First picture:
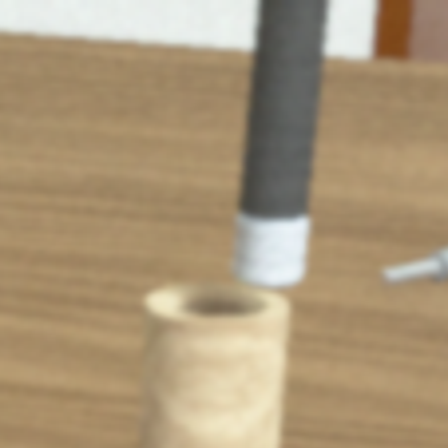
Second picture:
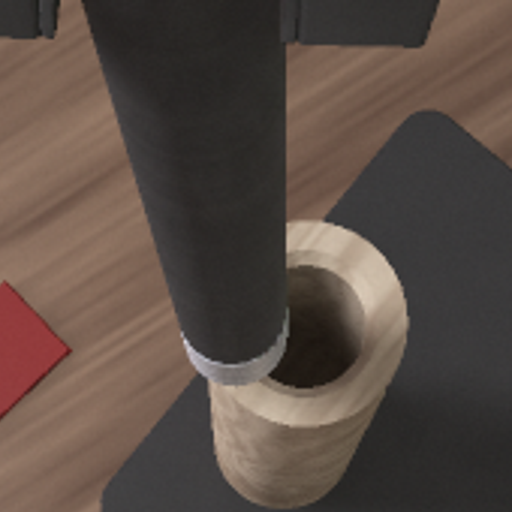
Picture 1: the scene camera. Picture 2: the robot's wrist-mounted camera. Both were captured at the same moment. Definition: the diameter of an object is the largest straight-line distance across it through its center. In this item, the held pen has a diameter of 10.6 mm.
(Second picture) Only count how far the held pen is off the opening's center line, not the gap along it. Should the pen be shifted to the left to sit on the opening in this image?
No
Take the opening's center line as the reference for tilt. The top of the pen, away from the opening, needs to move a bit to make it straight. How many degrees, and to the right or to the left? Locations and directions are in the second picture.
2° to the right
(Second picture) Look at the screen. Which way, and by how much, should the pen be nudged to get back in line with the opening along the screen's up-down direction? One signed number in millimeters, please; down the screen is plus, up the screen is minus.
-2.6 mm
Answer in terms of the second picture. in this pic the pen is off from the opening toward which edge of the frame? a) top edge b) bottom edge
b
